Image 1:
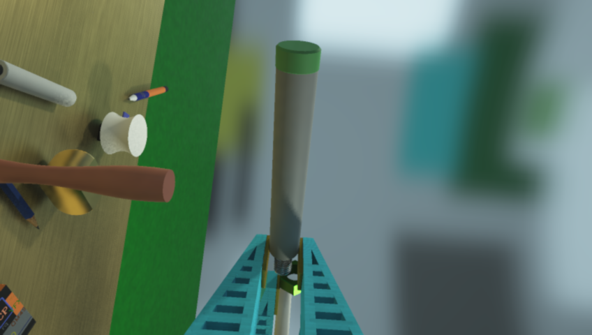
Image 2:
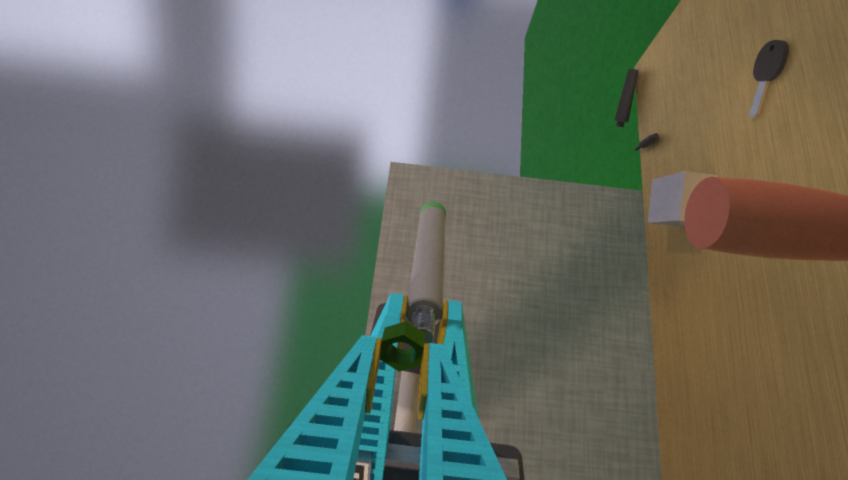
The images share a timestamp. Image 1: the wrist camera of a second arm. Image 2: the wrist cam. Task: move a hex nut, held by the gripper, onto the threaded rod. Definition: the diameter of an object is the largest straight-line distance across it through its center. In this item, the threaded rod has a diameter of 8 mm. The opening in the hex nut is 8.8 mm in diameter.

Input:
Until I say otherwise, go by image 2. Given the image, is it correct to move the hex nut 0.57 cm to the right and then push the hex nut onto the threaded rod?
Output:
Yes. It's already straight, so go ahead.
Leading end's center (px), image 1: (294, 272)
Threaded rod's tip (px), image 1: (282, 268)
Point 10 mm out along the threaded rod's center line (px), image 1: (281, 282)
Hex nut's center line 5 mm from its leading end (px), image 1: (294, 279)
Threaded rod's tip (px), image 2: (422, 337)
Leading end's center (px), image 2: (404, 339)
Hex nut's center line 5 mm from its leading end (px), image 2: (402, 349)
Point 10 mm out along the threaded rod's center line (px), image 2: (420, 359)
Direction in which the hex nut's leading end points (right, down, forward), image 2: [0.09, -0.46, 0.88]
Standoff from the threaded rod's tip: 0.20 cm
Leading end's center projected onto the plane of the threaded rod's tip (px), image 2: (404, 334)
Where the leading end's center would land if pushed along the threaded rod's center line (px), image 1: (295, 269)
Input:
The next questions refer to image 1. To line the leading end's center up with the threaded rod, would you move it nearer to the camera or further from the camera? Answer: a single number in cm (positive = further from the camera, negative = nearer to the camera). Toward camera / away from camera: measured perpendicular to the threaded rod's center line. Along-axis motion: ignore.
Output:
-0.05
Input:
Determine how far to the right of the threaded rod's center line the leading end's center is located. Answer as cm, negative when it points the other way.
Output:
0.56
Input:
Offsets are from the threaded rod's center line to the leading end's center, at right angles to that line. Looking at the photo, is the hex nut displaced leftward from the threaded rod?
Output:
No
